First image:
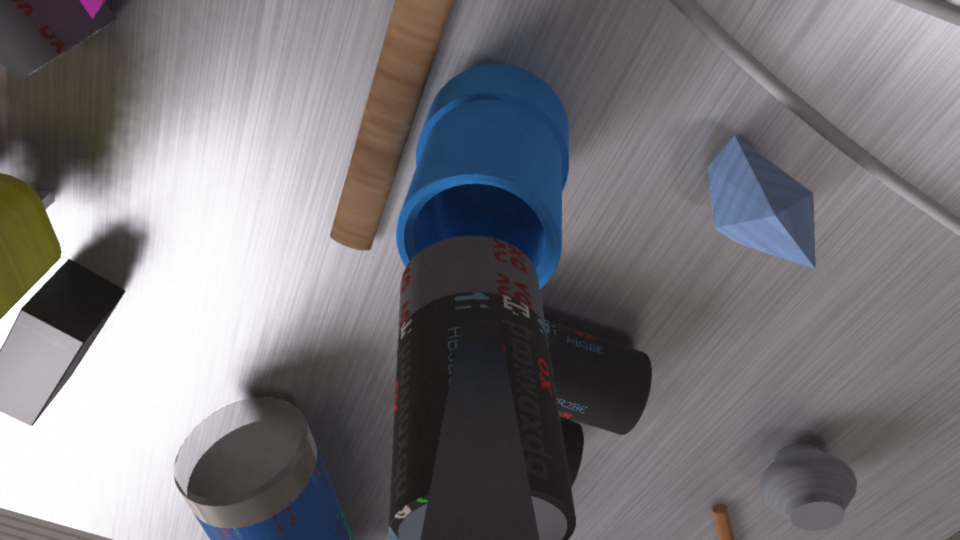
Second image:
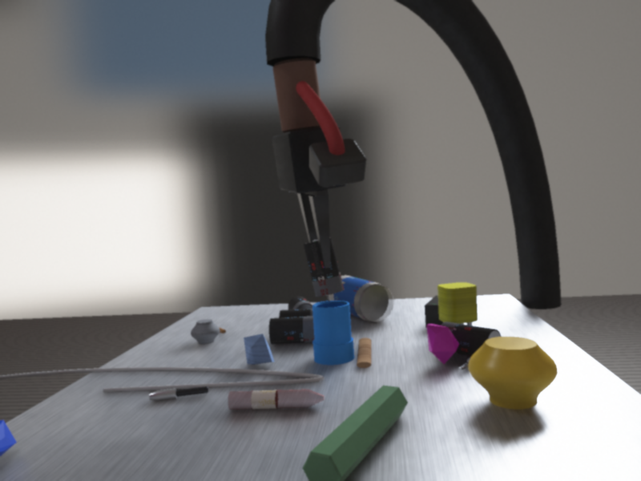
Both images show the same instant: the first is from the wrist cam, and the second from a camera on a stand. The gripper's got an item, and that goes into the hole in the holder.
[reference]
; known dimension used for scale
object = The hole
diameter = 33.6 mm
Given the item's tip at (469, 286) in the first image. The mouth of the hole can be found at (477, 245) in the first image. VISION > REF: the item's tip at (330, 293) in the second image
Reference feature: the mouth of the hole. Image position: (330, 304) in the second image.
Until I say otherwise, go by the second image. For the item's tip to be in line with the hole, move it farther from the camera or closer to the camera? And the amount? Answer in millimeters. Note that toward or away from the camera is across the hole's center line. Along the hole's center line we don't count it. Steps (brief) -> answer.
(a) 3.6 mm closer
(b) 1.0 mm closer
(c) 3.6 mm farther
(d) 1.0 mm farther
The second image: tip at (330, 293), hole at (330, 304)
The first image: tip at (469, 286), hole at (477, 245)
Let g be the gap along the axis, d the offset away from the second image's camera, and s the offset to the right in the second image
s ≈ -0.1 mm
In the second image it looks 12.3 mm out along the axis: 0.98 g + 0.19 d = 12.3
In the first image it looks 9.9 mm out along the axis: 0.59 g + 0.8 d - 0.1 s = 9.9
Solving: g = 11.8 mm, d = 3.6 mm
So: a
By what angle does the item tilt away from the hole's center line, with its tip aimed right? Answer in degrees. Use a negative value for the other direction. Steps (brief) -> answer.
Tip at (330, 293)
50 mm back along its center line: (319, 250)
If it were straight, that would be at (327, 249)
The difference has a component of 7.5 px left
At about 0.89 px/mm, that's 7.5 / 0.89 = 8.4 mm
Its back end leans asin(8.4 / 50) = 10° that way, so its tip points right
So: 10
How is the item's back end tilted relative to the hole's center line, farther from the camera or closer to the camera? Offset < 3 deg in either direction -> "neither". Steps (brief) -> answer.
If it were straight, the item would be seen about 80° from end-on
It's seen about 84° from end-on
Its back end leans 84 - 80 = 4° farther from the camera, so its tip points closer to the camera
So: farther
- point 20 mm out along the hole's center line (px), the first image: (469, 297)
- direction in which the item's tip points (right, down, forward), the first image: [-0.05, -0.69, 0.72]
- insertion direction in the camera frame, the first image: [0.10, -0.61, 0.79]
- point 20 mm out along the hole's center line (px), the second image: (329, 286)
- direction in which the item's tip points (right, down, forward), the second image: [0.23, 0.97, 0.00]
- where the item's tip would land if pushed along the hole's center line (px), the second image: (330, 303)
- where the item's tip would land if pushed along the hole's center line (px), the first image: (474, 257)
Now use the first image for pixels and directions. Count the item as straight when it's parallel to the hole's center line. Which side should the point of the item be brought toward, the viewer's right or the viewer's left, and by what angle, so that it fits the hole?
The viewer's right, 9°
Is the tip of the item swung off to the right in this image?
No.
